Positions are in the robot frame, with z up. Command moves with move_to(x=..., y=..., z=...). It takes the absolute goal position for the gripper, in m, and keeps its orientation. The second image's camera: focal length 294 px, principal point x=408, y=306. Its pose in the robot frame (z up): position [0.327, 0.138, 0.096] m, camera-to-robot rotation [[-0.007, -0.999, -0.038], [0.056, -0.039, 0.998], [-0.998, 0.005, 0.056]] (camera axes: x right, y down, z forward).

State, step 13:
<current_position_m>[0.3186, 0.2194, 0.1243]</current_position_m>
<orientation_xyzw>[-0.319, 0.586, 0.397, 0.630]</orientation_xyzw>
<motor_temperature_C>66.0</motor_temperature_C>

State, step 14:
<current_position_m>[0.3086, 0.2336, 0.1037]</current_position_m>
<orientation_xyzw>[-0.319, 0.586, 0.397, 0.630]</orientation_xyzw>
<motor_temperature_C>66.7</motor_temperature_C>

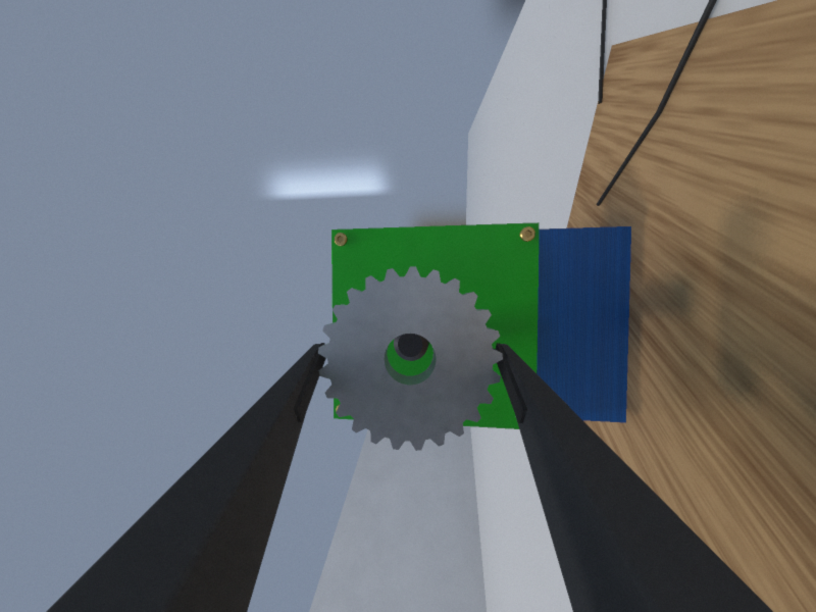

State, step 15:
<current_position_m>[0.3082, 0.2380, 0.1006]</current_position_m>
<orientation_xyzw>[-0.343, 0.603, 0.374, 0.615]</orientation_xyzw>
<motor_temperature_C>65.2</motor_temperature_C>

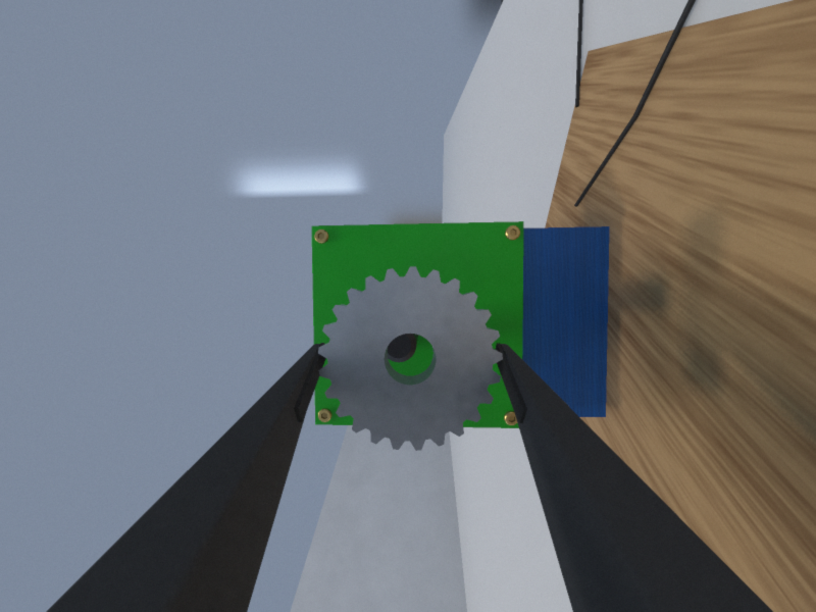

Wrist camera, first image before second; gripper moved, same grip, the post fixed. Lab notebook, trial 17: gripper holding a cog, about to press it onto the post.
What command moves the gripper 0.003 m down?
move_to(x=0.3082, y=0.2380, z=0.0976)

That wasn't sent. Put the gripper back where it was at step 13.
move_to(x=0.3186, y=0.2194, z=0.1243)
